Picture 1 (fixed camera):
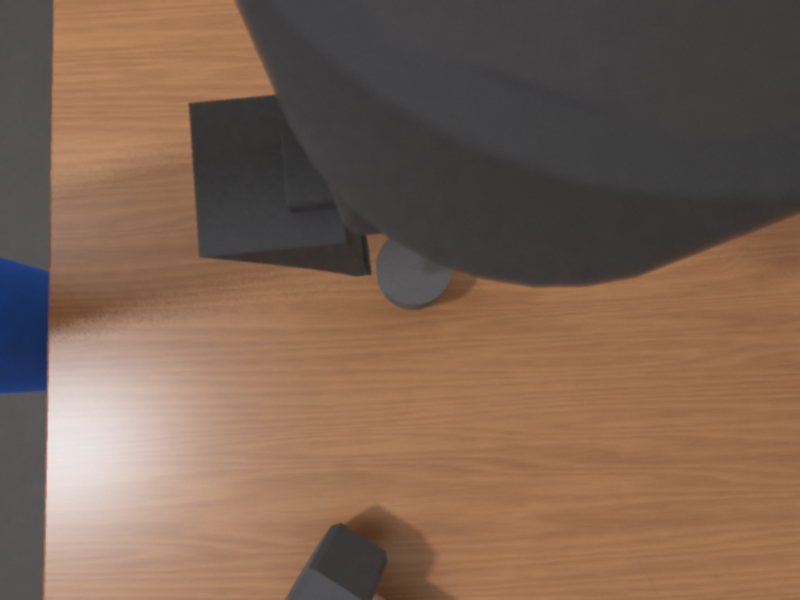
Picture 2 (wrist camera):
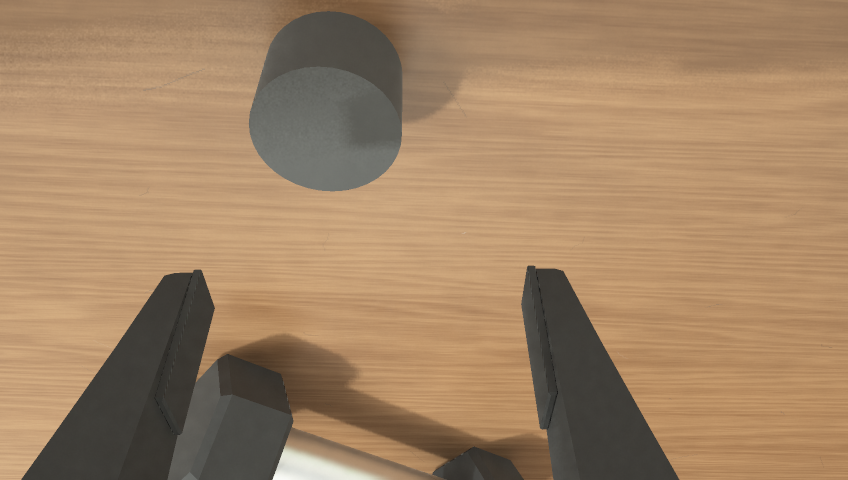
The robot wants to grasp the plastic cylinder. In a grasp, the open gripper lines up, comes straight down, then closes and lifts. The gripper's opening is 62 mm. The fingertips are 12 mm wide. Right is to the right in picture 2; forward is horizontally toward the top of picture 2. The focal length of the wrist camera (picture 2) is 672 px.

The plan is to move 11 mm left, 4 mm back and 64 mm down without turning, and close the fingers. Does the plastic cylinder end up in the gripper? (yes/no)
yes

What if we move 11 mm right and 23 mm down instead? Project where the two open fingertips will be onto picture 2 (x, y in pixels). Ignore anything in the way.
(281, 209) and (562, 206)

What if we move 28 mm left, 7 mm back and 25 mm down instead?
(116, 225) and (386, 222)

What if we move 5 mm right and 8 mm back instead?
(241, 315) and (542, 311)

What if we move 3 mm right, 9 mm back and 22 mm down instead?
(250, 241) and (519, 238)

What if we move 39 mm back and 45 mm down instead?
(273, 258) and (490, 256)

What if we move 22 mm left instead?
(97, 289) and (413, 285)

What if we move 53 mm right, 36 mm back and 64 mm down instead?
(457, 203) and (661, 201)
